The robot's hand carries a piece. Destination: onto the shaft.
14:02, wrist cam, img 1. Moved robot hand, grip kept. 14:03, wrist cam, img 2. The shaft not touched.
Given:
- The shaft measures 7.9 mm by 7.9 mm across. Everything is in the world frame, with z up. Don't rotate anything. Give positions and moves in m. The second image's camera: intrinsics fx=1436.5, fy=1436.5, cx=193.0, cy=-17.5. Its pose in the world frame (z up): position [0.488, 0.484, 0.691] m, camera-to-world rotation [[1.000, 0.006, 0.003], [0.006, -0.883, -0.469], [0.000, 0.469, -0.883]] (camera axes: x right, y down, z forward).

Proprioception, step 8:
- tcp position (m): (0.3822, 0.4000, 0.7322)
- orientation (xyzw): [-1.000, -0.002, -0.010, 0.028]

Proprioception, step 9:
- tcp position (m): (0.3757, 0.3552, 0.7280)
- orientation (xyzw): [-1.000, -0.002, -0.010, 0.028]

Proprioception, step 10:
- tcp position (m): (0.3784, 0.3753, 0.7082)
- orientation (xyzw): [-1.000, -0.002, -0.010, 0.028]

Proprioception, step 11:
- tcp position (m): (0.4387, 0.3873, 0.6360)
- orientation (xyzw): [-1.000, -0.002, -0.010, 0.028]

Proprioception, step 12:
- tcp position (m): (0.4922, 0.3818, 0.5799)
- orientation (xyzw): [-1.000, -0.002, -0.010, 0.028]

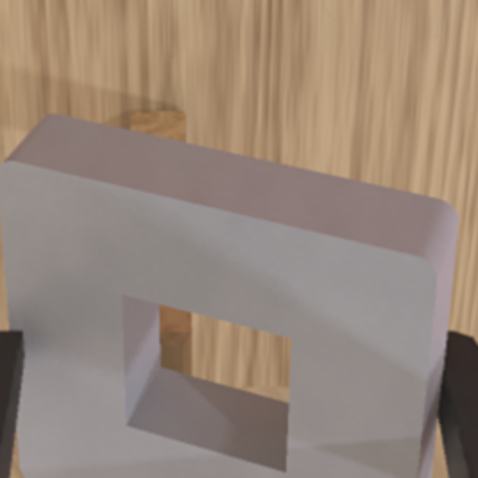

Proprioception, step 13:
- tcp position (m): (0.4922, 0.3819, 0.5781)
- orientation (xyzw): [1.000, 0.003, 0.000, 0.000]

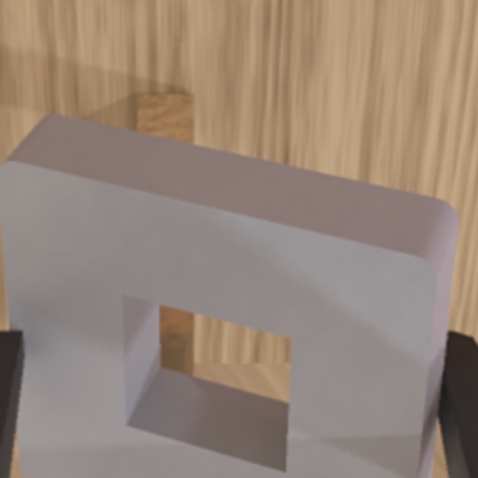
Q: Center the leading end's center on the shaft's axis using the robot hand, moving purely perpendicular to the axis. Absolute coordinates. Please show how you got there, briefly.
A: Now at (0.4922, 0.3819, 0.5781)
Move by (-0.0082, -0.0150, 0.0000)
x: 0.4922 - 0.0082 = 0.4840
y: 0.3819 - 0.0150 = 0.3669
z: 0.5781 + 0.0000 = 0.5781
Final answer: (0.4840, 0.3669, 0.5781)

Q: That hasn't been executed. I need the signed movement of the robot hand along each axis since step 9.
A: (0.1165, 0.0267, -0.1499)

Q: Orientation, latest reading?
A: [1.000, 0.003, 0.000, 0.000]
